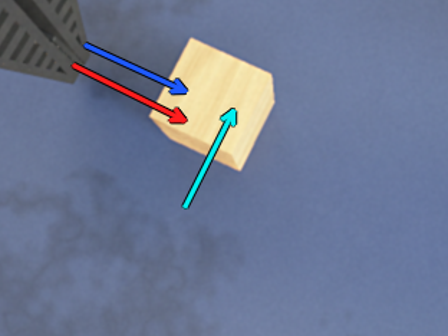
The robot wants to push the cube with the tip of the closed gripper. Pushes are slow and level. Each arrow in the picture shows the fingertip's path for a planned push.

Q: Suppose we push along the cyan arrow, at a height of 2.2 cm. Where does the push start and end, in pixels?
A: From [185, 206] to [233, 111]

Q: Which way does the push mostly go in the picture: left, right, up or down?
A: up

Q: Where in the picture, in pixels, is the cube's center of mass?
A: [217, 108]

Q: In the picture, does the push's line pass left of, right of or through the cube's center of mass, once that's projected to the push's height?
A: Right of it

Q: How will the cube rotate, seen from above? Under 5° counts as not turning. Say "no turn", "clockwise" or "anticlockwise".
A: anticlockwise
